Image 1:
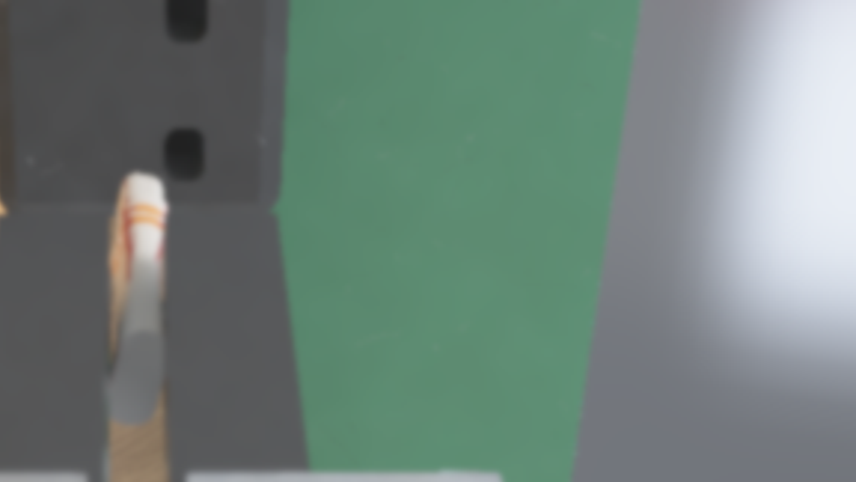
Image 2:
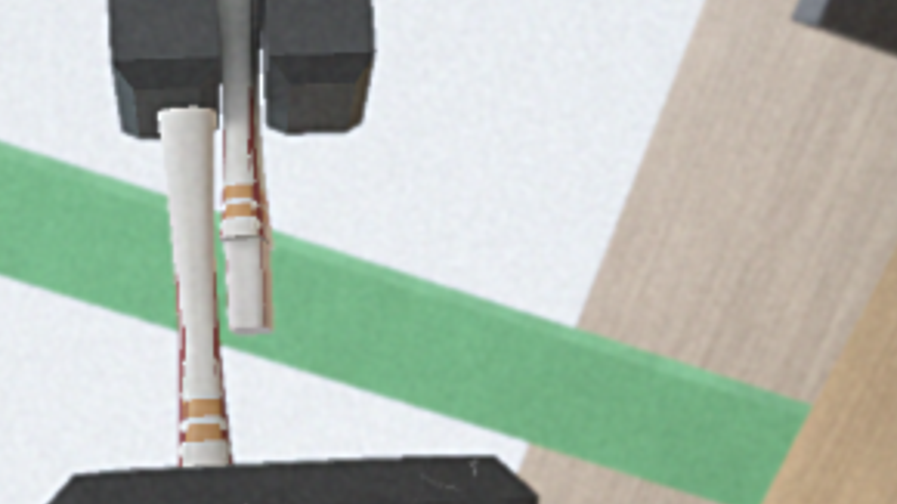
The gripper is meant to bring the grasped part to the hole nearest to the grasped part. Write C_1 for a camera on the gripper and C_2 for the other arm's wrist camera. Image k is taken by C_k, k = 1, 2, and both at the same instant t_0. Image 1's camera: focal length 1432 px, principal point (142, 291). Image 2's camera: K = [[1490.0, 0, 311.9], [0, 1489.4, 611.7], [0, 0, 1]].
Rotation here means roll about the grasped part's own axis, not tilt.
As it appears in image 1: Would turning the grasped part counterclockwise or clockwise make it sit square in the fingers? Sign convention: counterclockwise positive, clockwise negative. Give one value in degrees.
12
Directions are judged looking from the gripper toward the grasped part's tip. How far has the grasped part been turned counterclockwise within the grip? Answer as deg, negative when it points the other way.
-12
